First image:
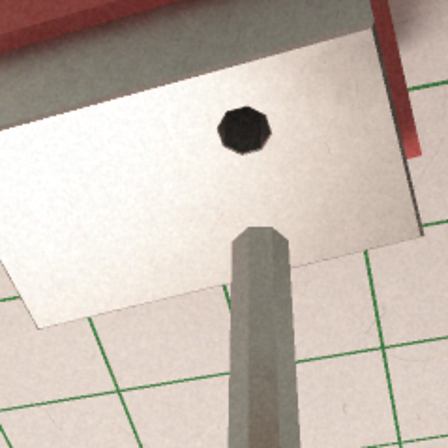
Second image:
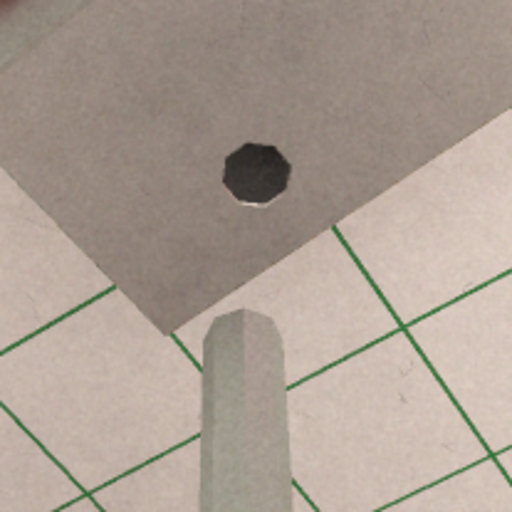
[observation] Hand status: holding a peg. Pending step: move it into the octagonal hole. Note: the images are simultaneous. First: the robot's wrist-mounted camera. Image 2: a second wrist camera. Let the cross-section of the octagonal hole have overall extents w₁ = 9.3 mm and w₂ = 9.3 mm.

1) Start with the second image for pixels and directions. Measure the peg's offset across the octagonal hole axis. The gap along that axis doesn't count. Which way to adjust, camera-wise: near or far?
Near.
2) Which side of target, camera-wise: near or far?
Far.
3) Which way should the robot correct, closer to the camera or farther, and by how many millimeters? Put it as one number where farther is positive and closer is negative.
-1 mm
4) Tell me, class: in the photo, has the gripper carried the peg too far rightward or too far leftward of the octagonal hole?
It has carried it too far leftward.
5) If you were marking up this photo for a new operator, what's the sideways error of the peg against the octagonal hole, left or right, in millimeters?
Left, 2 mm
